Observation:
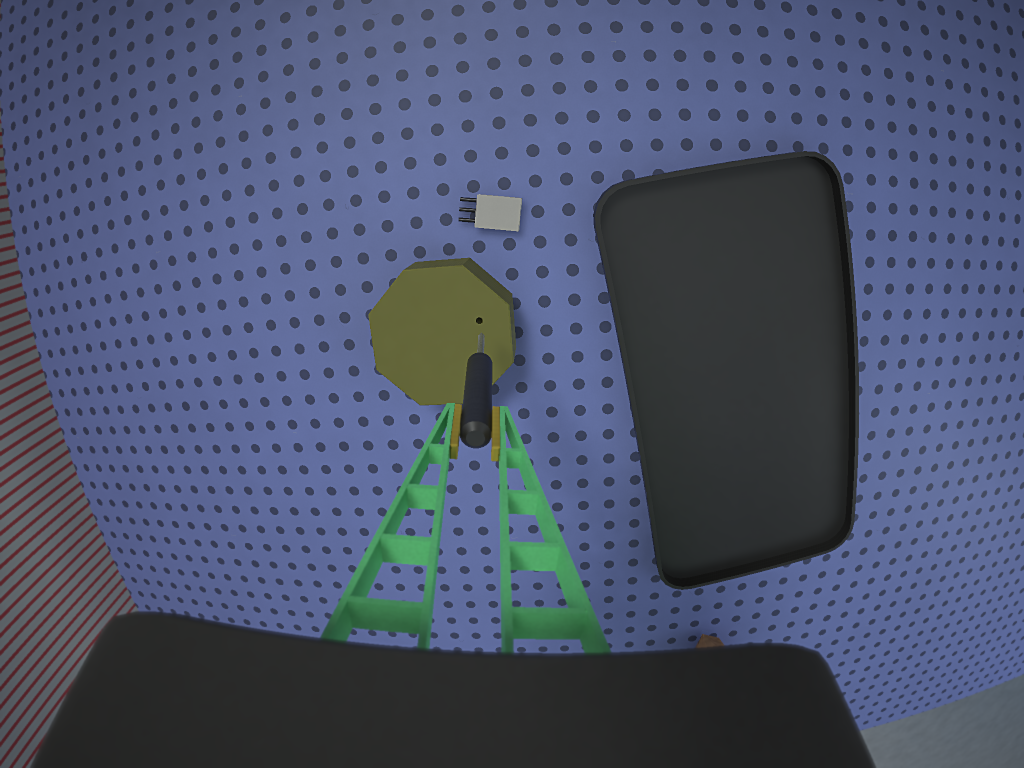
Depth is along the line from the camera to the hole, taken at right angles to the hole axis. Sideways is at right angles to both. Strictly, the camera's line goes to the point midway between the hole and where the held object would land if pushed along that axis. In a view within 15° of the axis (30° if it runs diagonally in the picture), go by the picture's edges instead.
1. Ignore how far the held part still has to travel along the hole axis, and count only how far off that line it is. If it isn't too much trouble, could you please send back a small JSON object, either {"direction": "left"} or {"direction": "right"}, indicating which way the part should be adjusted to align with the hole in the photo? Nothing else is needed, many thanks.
{"direction": "left"}

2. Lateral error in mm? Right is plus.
3.2 mm

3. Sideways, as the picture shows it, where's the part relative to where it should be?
Too far right

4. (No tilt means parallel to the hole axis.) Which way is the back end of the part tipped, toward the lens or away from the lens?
Away from the lens

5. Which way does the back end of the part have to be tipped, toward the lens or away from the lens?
Toward the lens

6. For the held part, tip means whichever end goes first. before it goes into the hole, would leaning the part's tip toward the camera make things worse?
yes

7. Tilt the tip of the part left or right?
Right

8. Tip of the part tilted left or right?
Left

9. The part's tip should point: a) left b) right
b
